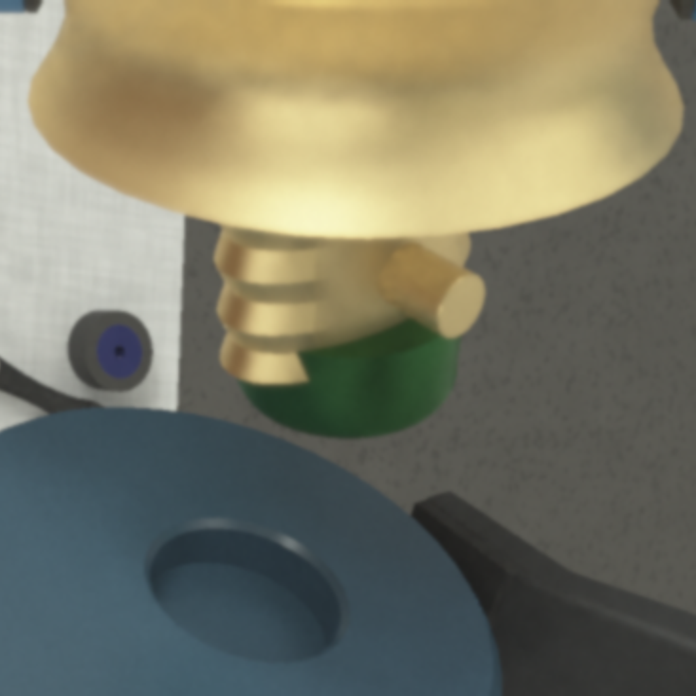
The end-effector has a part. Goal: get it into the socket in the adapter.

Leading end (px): (345, 376)
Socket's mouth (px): (249, 586)
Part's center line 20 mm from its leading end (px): (351, 197)
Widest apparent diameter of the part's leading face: 208 px
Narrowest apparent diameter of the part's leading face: 117 px
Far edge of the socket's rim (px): (270, 533)
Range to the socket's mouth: 14.5 cm
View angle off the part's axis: 57 deg
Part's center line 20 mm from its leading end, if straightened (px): (412, 201)
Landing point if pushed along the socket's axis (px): (269, 573)
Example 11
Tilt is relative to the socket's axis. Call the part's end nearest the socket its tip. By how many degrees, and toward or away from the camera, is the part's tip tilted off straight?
8 degrees, away from the camera.
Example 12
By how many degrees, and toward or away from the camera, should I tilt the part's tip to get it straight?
8 degrees, toward the camera.
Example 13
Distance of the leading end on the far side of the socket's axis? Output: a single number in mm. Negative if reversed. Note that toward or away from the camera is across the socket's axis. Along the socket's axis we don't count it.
+3.9
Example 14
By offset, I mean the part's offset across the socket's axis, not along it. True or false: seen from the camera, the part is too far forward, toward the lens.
False
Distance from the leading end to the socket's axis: 4.3 mm
